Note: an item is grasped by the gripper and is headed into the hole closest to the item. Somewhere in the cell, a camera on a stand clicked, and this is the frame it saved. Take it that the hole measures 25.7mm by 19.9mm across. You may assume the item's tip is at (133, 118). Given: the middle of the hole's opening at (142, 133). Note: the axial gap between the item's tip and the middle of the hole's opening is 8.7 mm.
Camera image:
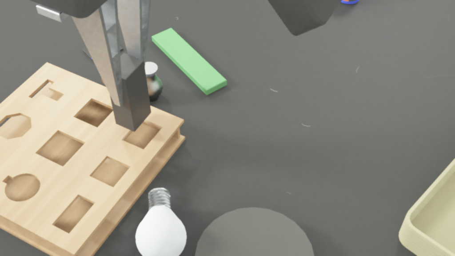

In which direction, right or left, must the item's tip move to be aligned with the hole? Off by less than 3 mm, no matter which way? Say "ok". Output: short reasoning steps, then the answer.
Lower end at (133, 118), hole at (142, 133)
Gap along the axis ≈ 8.7 mm
Pushed straight in, it lands at (134, 125)
Its miss has a component of 6.1 px left
Scale that way ≈ 1.24 px/mm
Offset = 6.1 / 1.24 = 4.9 mm
=> Right
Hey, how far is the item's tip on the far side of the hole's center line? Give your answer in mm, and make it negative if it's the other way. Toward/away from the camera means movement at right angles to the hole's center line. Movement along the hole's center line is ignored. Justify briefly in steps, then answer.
Lower end at (133, 118), hole at (142, 133)
Gap along the axis ≈ 8.7 mm
Pushed straight in, it lands at (134, 125)
Its miss has a component of 8.9 px farther from the camera
Scale that way ≈ 0.91 px/mm
Offset = 8.9 / 0.91 = 9.8 mm
=> 9.8
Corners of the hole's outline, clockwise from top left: (141, 118), (161, 127), (143, 148), (123, 139)
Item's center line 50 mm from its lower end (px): (125, 73)
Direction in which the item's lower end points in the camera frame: [0.00, 0.66, 0.75]
